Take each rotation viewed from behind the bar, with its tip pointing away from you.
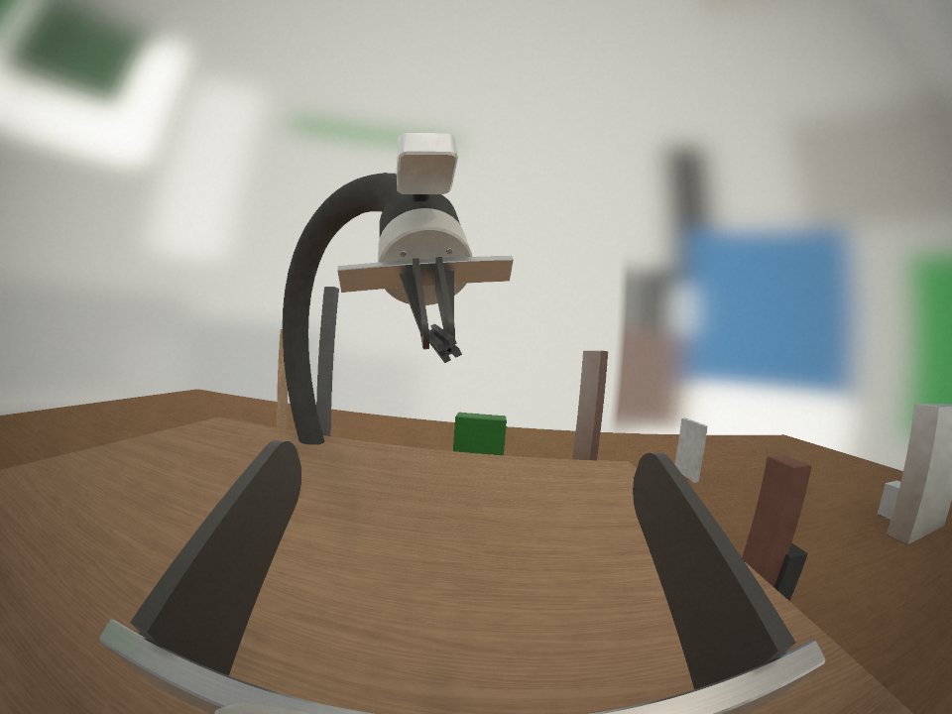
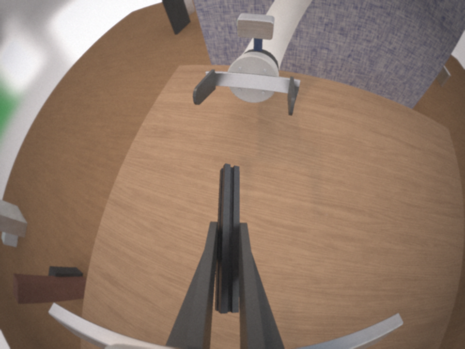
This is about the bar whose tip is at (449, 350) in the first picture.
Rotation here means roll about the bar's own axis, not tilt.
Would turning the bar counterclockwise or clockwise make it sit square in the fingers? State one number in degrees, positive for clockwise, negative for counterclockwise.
-21

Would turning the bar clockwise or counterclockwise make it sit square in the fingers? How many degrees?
21° counterclockwise
